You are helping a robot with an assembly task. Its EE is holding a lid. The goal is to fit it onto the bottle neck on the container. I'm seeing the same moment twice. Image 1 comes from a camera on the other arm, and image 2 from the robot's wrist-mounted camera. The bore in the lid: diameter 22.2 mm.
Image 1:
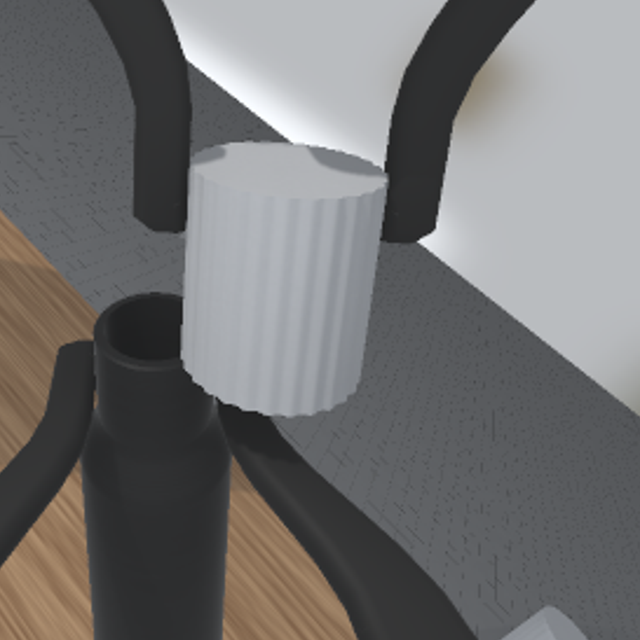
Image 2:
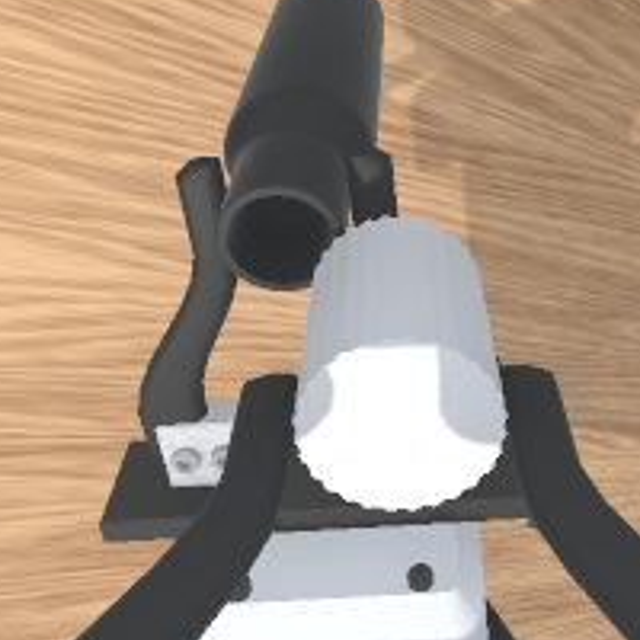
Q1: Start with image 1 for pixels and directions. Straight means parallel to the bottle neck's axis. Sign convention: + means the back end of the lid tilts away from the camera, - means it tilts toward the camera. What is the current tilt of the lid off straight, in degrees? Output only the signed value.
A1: +6
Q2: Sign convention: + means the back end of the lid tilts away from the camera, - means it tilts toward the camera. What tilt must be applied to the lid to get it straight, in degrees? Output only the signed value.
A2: -6
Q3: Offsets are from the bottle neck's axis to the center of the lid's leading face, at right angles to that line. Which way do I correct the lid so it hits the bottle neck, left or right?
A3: left
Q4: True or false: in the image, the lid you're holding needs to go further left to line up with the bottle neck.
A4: True
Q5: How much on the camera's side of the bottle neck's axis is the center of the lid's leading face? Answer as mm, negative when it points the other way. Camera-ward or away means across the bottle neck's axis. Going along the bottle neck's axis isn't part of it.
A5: 8.2
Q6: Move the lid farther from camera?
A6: Yes
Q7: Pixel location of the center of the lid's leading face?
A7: (268, 357)
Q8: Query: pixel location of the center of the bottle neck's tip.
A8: (154, 326)
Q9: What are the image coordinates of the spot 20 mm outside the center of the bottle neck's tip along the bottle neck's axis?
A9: (153, 225)
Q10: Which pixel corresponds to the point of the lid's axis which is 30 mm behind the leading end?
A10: (285, 176)
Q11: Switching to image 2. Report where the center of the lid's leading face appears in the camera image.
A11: (396, 290)
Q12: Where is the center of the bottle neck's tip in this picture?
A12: (280, 241)
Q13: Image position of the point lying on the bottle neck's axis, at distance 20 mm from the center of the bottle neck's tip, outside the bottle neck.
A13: (260, 327)
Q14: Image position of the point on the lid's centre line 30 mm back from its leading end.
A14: (400, 419)
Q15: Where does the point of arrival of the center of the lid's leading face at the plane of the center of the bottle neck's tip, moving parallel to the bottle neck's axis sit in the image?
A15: (396, 284)
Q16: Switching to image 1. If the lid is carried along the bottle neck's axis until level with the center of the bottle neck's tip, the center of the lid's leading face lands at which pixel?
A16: (267, 365)
